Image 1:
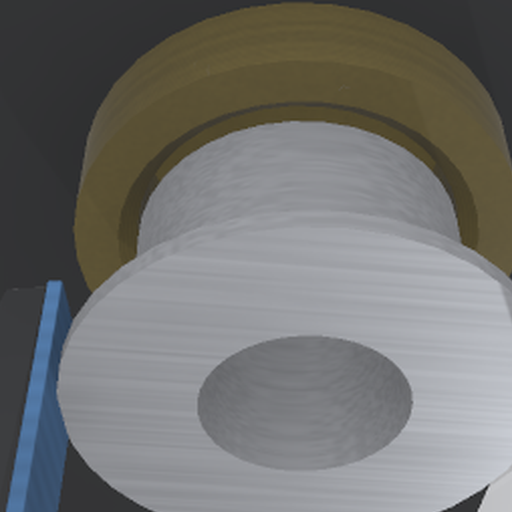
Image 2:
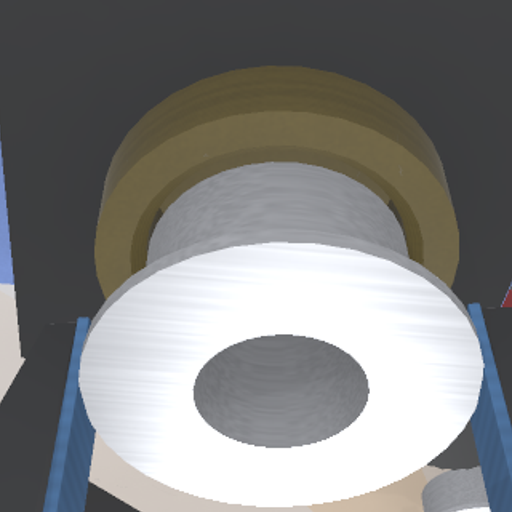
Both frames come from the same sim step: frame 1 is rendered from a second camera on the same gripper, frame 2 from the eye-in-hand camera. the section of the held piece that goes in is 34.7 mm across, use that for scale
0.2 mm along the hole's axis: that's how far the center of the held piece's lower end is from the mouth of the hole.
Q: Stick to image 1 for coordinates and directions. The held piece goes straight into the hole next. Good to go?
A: Yes. It's lined up and straight, so guide it straight in.

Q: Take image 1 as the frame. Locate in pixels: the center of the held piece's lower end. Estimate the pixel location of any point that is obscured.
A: (298,249)

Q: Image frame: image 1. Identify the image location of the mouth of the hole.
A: (298,248)

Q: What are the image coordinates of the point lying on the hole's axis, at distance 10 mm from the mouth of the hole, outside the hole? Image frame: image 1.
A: (301,315)

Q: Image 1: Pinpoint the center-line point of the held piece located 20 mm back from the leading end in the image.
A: (304,392)

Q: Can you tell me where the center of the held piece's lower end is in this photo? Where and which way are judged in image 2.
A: (277,269)

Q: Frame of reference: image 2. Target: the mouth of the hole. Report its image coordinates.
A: (277,268)

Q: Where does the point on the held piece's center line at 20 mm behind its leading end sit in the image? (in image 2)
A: (280,382)

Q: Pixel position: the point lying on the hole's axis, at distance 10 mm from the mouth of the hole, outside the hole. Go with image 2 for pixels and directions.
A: (279,321)

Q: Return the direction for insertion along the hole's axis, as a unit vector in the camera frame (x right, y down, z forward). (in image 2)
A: [-0.01, -0.72, 0.70]

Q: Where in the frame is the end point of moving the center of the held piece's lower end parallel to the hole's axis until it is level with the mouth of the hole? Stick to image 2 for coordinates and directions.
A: (277,268)

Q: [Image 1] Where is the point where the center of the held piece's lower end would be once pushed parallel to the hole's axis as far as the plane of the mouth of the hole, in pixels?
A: (298,248)
